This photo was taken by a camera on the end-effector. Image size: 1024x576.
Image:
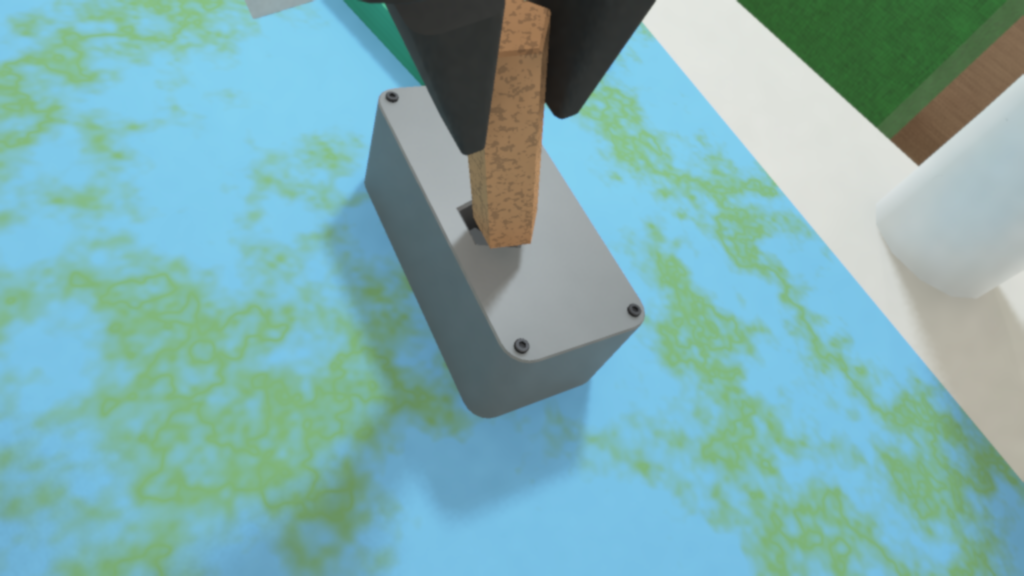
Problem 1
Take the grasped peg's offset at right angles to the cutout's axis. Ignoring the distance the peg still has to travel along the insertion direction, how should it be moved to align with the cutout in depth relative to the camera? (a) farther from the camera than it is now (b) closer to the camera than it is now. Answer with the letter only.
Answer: a
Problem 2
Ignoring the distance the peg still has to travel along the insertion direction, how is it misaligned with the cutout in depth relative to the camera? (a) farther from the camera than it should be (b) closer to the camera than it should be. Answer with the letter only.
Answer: b
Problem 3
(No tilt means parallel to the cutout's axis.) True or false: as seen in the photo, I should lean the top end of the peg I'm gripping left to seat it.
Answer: False
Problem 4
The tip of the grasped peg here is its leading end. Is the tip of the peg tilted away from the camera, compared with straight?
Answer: Yes
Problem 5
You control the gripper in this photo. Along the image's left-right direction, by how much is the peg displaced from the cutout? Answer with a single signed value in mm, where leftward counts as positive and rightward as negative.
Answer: -4 mm
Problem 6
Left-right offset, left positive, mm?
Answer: -4 mm
